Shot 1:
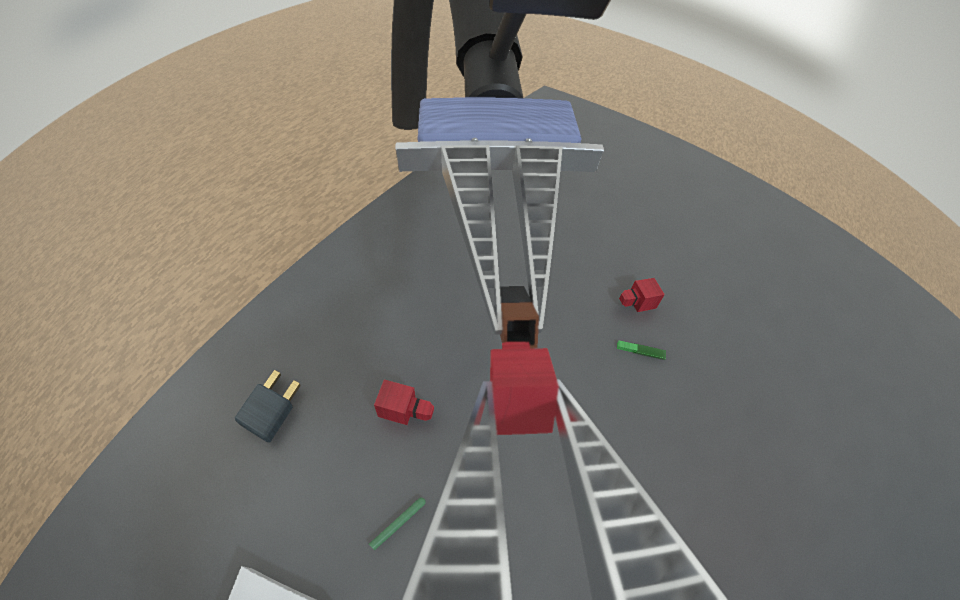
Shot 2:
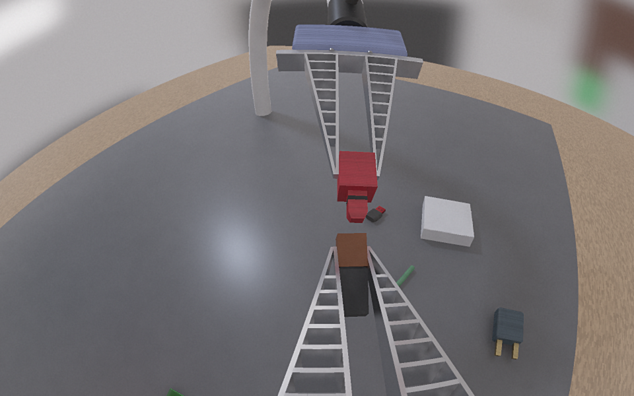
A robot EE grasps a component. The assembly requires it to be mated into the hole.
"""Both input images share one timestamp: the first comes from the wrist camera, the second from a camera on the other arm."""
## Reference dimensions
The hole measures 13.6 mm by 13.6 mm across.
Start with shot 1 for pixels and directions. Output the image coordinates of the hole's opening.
(521, 333)
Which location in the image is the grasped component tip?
(514, 349)
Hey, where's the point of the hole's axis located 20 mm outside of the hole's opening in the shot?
(528, 352)
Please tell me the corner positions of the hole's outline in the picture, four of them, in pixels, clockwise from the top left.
(507, 320), (535, 319), (534, 345), (506, 346)
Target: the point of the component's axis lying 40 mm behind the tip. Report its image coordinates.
(523, 406)
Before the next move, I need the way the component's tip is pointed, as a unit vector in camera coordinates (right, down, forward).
[-0.03, -0.44, 0.90]
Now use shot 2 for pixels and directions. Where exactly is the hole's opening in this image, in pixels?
(350, 236)
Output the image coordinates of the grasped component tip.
(356, 220)
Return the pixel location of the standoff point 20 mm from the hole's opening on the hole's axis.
(349, 204)
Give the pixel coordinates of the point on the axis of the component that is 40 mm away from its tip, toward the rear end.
(355, 165)
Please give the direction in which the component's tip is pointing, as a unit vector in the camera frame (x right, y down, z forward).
[-0.04, 0.91, -0.42]
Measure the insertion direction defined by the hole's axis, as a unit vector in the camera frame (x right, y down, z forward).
[0.00, 0.94, -0.33]
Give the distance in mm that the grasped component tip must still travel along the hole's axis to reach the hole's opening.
10.2 mm
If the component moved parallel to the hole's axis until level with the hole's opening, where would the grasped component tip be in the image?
(357, 237)
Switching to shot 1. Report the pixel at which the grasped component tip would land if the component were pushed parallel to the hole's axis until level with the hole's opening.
(511, 339)
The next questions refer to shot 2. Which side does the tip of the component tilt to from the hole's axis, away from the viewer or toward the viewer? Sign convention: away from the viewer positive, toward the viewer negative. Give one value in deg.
-6
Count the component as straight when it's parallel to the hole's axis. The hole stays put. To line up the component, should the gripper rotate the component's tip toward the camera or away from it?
Rotate the tip 6° away from the camera.
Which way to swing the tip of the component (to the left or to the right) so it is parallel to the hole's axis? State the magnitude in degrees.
right, 1 degree
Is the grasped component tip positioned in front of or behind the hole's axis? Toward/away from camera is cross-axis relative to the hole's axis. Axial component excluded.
behind
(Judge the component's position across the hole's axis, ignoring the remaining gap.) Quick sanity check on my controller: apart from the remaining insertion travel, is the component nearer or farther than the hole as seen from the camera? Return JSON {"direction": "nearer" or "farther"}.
{"direction": "farther"}
